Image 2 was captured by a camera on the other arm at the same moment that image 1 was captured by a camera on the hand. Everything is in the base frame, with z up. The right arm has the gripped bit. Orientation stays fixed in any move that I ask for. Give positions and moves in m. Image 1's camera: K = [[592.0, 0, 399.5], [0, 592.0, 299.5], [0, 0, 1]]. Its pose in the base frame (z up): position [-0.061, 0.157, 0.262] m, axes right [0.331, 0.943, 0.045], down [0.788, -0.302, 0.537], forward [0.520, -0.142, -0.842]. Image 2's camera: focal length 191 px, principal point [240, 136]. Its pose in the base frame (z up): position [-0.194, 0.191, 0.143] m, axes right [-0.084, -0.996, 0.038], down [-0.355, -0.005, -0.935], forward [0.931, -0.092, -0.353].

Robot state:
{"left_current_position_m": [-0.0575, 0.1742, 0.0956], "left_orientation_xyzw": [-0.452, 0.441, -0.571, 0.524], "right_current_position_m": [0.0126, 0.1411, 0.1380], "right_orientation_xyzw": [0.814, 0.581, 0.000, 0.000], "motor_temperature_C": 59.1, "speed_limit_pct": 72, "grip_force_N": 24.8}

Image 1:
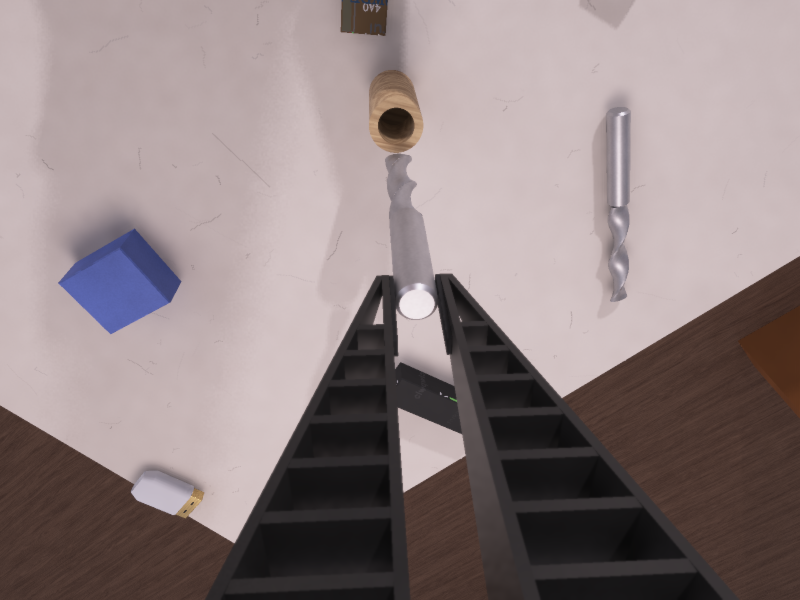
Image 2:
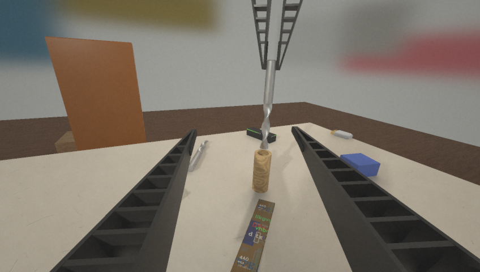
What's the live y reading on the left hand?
0.1742 m
